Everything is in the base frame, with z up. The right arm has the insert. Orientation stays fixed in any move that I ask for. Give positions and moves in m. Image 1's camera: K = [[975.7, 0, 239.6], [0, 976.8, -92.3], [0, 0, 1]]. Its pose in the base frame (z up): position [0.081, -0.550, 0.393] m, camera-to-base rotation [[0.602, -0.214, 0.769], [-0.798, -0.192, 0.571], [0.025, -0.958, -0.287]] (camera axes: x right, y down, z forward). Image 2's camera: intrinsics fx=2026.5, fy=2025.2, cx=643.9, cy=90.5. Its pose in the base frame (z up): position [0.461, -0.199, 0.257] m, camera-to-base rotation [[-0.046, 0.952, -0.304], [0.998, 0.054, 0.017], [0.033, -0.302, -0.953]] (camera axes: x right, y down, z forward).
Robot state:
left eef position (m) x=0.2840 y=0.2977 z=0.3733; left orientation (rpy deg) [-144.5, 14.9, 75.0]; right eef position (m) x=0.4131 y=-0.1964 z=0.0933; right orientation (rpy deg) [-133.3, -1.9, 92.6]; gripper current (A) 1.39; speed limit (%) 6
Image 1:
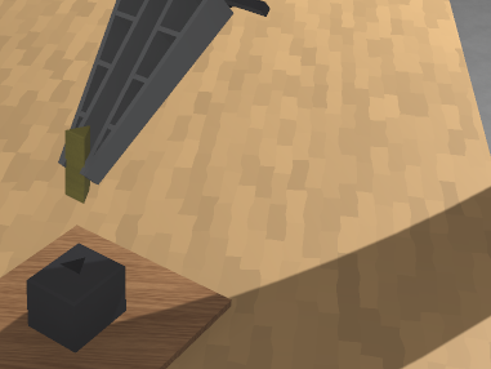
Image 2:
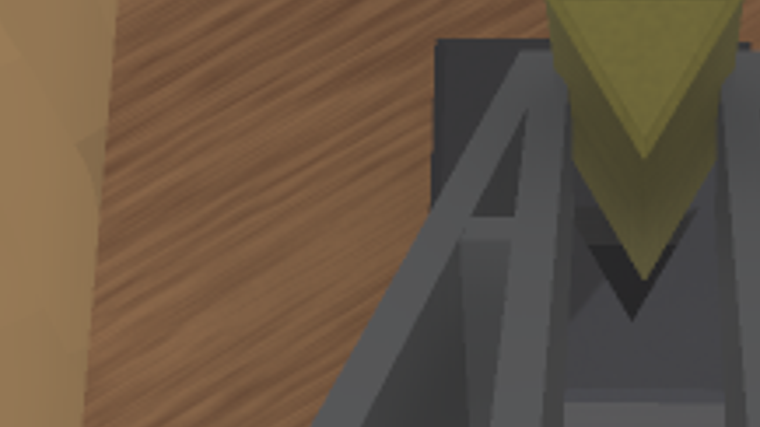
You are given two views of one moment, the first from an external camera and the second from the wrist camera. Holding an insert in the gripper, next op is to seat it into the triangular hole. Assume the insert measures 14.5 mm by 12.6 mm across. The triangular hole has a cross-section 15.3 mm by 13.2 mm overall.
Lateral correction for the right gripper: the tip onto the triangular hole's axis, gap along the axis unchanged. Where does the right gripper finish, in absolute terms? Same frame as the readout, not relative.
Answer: x=0.4080 y=-0.1966 z=0.0933
